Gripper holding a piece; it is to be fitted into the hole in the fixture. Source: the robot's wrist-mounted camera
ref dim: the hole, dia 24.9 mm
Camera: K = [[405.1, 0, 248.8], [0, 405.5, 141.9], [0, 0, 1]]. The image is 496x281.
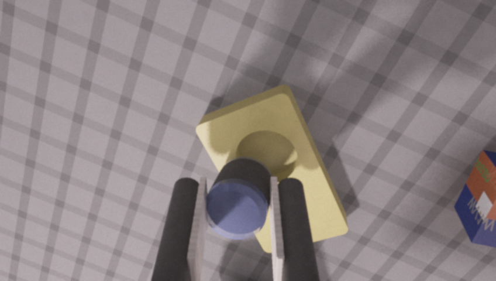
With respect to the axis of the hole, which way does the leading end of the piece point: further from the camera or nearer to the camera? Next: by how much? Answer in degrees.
7 deg further

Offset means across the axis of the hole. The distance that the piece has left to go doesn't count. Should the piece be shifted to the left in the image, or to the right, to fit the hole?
It should be shifted to the right.

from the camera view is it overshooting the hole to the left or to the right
to the left

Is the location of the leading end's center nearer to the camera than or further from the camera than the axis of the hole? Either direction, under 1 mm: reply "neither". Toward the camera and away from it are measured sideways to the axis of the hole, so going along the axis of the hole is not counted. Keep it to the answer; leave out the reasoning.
Further

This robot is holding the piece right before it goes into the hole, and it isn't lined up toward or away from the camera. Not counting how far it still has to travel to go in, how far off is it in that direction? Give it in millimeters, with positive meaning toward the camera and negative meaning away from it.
-11 mm

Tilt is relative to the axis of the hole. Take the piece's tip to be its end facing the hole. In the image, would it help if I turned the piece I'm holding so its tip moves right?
No

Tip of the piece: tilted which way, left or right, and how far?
3° to the right

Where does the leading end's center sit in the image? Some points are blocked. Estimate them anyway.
[246, 180]

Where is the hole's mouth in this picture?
[266, 158]

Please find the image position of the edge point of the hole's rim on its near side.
[272, 131]

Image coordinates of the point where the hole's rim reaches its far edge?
[260, 182]

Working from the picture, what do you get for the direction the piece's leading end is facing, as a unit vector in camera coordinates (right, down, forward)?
[0.16, -0.36, 0.92]

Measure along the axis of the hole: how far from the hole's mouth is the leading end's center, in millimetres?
3 mm

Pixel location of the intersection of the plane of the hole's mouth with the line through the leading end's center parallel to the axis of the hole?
[247, 176]
